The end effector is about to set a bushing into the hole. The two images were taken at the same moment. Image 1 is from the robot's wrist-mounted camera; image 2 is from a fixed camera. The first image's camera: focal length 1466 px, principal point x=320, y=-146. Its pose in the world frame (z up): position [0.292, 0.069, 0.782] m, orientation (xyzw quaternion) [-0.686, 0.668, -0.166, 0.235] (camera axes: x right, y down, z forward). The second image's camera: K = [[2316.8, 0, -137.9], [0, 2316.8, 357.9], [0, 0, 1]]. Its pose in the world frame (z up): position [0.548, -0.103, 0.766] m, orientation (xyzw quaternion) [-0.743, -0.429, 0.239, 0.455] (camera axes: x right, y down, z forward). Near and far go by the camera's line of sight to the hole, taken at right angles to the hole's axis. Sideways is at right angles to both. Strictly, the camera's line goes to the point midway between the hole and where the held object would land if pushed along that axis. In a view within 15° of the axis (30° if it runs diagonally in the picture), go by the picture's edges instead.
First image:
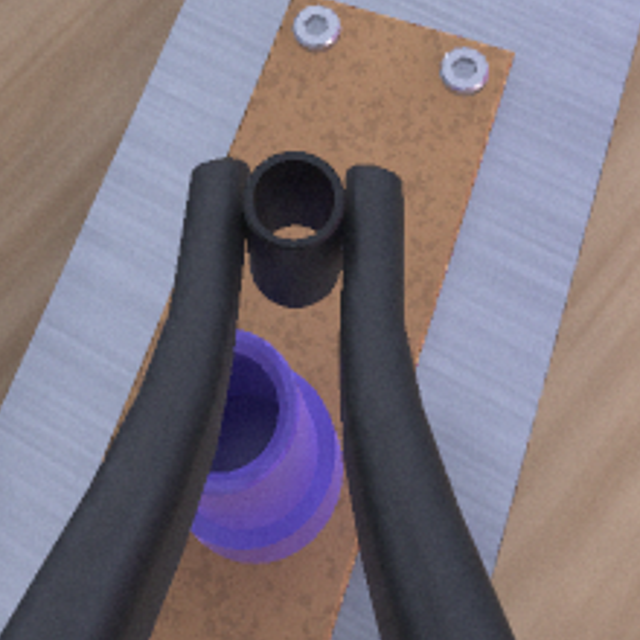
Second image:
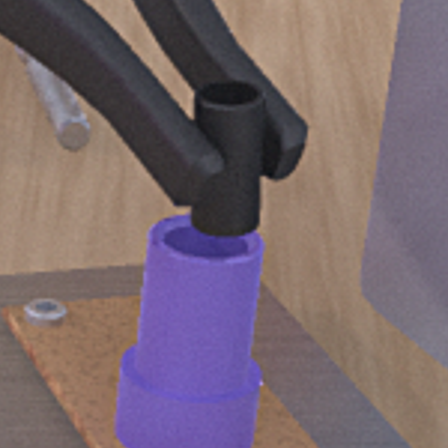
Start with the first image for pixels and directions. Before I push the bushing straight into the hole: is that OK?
No. Tilt the bushing's rear end 4° left and 3° to the far side, pivoting on its tip. Move the bushing 12.8 mm left and 6.9 mm to the near side. Then slide it straight in.
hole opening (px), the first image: x=219, y=408
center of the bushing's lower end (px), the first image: x=295, y=261
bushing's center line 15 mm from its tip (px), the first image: x=294, y=211
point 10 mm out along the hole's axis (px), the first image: x=204, y=384
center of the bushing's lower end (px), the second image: x=225, y=221
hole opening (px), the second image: x=206, y=236
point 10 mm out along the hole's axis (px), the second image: x=213, y=170
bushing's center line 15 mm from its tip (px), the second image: x=228, y=117
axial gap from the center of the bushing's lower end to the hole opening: 9.0 mm
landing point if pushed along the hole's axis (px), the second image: x=217, y=282
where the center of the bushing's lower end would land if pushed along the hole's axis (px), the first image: x=304, y=288
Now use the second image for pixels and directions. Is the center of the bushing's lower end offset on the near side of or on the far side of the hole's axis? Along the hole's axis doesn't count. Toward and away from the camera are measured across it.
near side
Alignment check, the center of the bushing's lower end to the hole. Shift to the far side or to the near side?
far side
